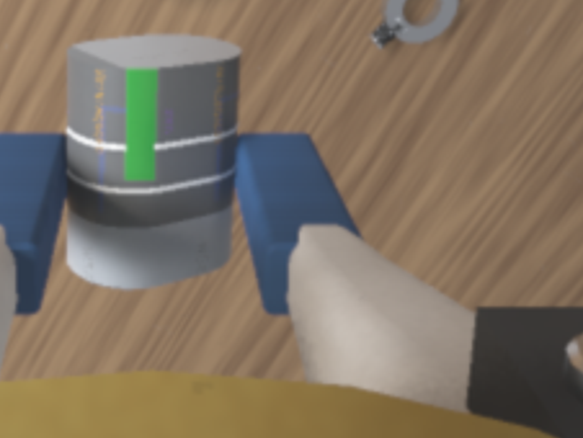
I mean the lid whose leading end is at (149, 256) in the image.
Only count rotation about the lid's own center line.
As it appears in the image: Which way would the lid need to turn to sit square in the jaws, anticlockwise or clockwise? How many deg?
Clockwise, 31°
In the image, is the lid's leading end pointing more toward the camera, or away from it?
Away
